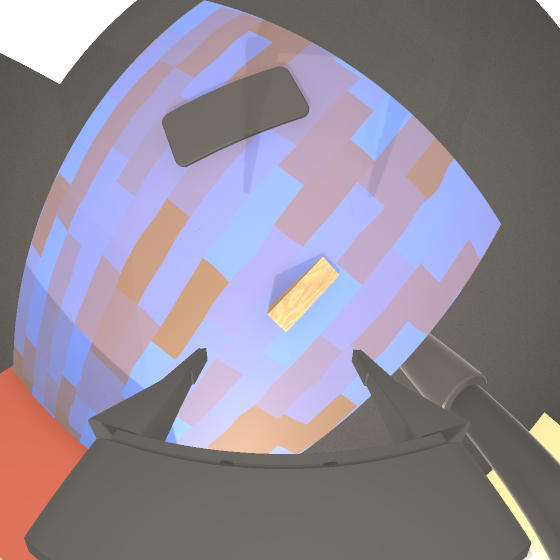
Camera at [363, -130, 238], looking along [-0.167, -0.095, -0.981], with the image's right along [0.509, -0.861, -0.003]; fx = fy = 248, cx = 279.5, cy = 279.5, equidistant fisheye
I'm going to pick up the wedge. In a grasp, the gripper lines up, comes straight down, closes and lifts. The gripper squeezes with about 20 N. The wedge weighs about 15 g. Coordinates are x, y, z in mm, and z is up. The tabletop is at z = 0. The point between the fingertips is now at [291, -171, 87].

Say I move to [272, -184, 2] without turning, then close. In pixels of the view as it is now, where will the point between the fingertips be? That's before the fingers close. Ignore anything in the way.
[280, 337]

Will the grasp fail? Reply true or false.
true

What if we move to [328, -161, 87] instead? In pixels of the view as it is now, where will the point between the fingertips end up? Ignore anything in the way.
[295, 305]

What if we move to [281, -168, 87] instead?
[267, 365]

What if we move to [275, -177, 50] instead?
[276, 353]

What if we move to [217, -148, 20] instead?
[223, 367]

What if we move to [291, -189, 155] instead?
[310, 439]

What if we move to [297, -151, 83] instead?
[258, 334]

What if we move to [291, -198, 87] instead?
[311, 372]

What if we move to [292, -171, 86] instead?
[280, 355]
